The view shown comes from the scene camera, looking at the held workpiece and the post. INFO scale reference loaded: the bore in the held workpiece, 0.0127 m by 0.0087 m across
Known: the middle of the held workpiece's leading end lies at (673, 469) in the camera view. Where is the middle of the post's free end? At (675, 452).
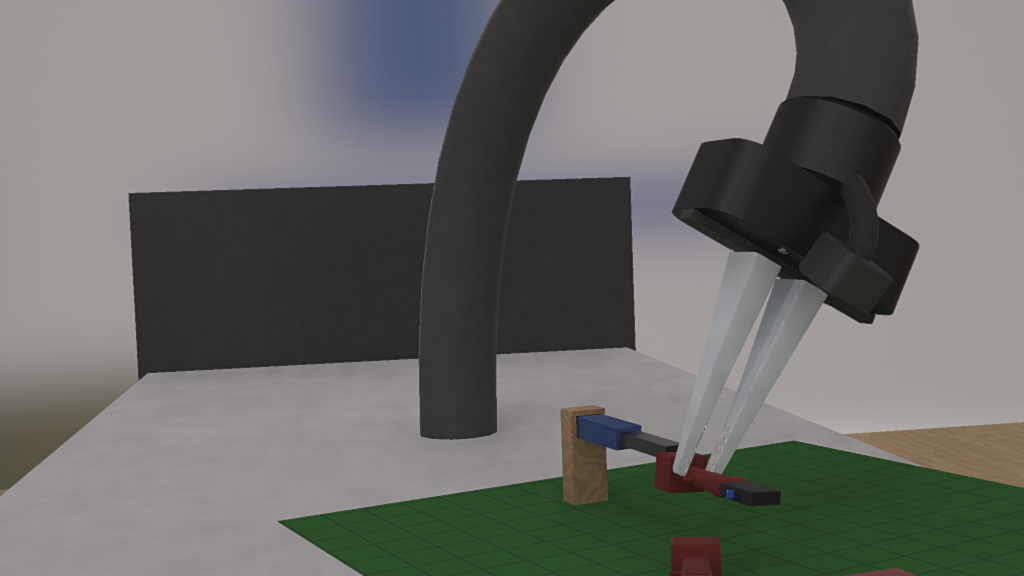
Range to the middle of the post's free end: 67.3 cm
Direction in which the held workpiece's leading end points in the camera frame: [-0.45, -0.05, 0.89]
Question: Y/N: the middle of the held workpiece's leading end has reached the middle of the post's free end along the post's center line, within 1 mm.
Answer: Yes
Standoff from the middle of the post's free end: 0.9 mm
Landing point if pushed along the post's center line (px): (672, 469)
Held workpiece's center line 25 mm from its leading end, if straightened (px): (698, 477)
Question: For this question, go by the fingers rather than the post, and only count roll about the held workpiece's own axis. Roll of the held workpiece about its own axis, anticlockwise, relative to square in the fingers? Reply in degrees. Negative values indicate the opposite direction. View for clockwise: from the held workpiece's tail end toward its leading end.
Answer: 23
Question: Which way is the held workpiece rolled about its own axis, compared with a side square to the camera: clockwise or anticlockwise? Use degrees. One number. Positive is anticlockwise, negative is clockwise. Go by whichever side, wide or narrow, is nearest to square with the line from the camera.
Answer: 16
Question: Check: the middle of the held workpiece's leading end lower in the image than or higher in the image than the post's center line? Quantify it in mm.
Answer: 9.2 mm lower
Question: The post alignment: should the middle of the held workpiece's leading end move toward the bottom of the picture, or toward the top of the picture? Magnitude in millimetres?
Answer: 9.2 mm up
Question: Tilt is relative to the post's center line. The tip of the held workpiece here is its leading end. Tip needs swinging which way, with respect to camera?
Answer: Away from the camera.
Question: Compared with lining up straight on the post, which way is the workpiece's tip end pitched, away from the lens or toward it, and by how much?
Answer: Toward the lens, 3°
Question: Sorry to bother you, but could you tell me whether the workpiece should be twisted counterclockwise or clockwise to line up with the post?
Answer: Counterclockwise
